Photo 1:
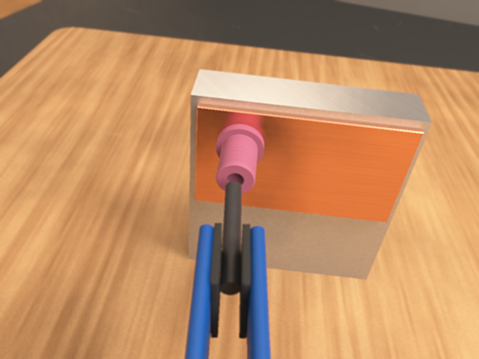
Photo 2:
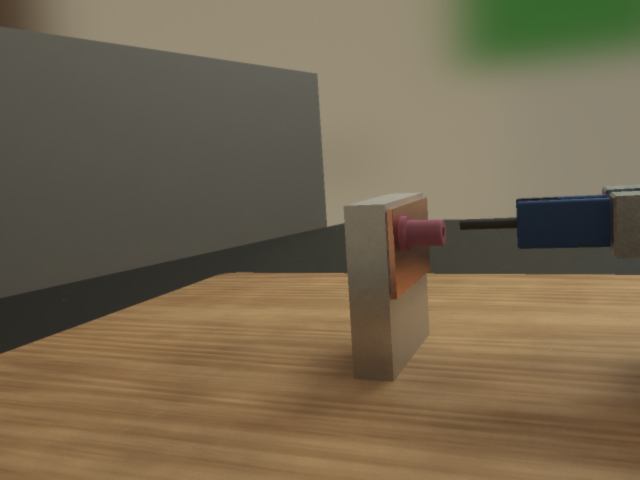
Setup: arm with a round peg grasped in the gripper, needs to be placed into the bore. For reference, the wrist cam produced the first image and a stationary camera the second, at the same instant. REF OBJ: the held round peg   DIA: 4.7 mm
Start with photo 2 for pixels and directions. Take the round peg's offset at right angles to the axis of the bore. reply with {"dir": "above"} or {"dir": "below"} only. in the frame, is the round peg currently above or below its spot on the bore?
{"dir": "above"}
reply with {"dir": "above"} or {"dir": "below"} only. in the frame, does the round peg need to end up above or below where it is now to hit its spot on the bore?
{"dir": "below"}
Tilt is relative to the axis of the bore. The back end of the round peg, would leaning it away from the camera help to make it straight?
No
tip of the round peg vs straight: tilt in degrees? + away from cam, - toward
-4.0°
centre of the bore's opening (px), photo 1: (235, 180)
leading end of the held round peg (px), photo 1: (233, 187)
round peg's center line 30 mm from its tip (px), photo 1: (230, 270)
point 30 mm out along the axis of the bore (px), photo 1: (224, 255)
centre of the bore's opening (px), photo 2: (443, 232)
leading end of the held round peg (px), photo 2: (460, 224)
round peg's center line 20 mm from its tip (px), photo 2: (507, 223)
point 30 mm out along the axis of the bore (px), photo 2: (512, 231)
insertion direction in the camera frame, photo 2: [-0.92, 0.02, 0.38]
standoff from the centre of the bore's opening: 8 mm
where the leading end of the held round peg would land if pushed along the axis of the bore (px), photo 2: (443, 225)
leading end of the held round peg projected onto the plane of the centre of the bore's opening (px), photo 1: (235, 171)
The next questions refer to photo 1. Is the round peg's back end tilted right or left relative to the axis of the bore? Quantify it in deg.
right, 4.1°
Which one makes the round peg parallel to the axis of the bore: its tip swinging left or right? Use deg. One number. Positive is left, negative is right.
-4.1
